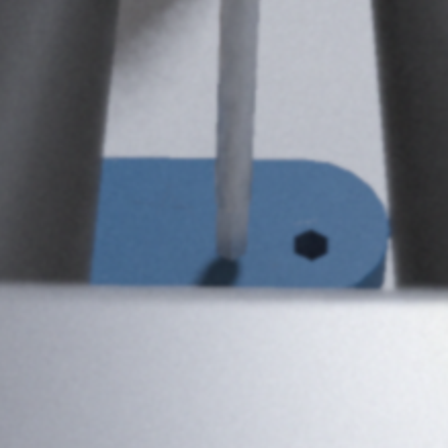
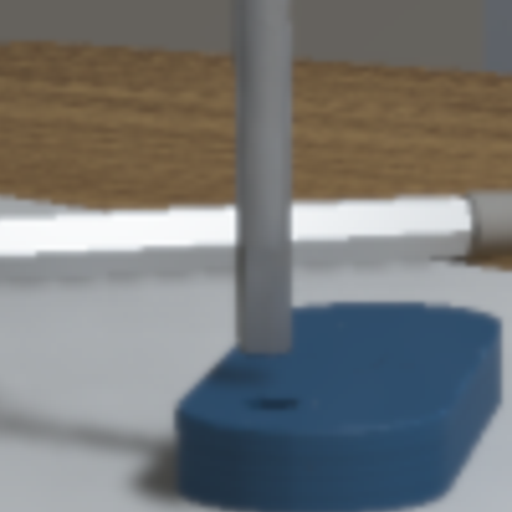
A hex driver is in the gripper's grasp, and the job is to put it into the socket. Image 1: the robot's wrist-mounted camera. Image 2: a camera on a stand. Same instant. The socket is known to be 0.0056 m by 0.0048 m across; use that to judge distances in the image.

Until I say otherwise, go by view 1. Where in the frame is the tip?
(231, 247)
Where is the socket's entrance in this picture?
(311, 245)
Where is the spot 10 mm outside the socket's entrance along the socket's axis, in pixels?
(313, 197)
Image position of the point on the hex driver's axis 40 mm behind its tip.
(238, 34)
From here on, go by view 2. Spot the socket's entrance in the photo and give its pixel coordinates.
(271, 403)
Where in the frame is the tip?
(264, 352)
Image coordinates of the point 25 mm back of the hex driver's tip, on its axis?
(262, 76)
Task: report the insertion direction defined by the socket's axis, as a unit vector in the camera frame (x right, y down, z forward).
[-0.02, 0.97, 0.23]
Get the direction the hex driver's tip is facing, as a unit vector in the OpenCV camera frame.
[-0.03, 0.97, 0.25]
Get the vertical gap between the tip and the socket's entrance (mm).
2 mm
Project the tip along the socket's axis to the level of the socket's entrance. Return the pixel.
(264, 379)
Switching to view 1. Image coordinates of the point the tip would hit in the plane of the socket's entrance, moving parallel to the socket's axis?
(231, 258)
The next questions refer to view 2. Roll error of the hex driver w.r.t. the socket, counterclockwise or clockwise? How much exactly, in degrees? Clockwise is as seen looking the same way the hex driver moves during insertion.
0 deg
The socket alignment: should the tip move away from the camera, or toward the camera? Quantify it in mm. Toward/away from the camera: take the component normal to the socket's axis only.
toward, 11 mm
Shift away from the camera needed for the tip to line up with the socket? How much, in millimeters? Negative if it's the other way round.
-11
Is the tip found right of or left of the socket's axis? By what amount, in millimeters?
left, 1 mm
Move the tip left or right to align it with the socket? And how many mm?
right, 1 mm
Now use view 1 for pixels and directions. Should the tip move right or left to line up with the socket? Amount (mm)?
right, 11 mm
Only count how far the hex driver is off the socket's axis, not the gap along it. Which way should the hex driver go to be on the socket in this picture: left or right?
right
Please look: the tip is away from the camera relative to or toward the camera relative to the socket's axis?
toward
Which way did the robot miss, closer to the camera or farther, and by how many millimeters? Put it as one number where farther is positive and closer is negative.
-3 mm
